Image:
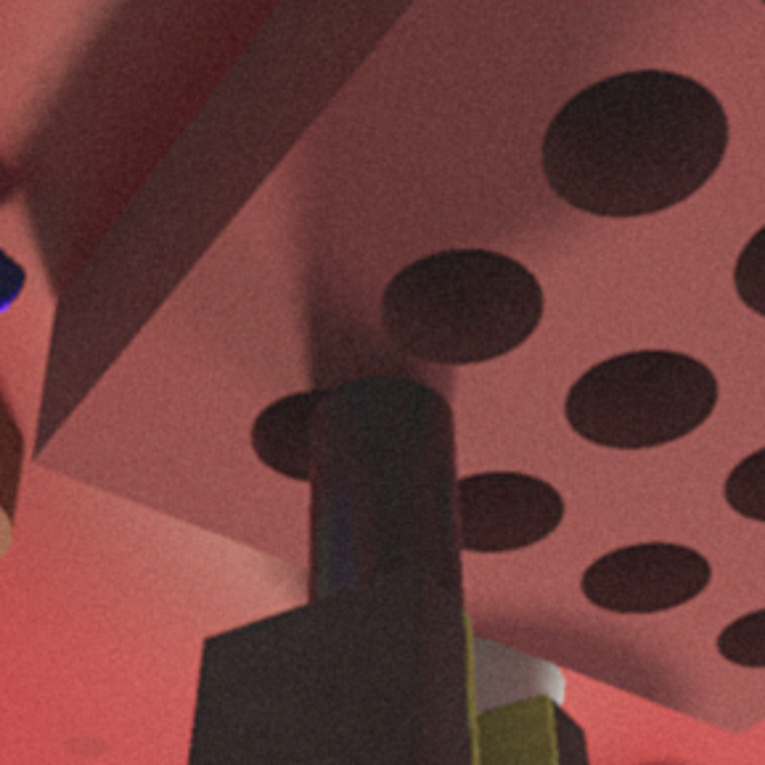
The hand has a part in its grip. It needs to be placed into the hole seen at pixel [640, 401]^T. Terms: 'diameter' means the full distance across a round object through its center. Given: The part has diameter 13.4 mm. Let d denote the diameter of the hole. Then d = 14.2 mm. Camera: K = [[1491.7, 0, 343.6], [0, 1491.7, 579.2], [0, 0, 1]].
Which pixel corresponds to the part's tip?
[382, 424]

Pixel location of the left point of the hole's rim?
[564, 408]

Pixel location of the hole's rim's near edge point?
[642, 349]

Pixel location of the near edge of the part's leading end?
[373, 376]

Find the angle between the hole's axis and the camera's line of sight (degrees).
50

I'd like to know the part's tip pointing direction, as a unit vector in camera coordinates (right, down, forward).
[0.00, -0.83, 0.56]

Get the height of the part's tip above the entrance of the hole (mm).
2.1

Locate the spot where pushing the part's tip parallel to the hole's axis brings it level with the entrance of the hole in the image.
[382, 407]

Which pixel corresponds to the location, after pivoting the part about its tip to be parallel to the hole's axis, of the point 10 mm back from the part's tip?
[384, 511]

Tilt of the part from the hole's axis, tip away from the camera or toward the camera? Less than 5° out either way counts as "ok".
ok

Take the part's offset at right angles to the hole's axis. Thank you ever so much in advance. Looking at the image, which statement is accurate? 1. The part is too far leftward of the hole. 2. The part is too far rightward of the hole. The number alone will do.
1

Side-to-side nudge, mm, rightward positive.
23.9 mm
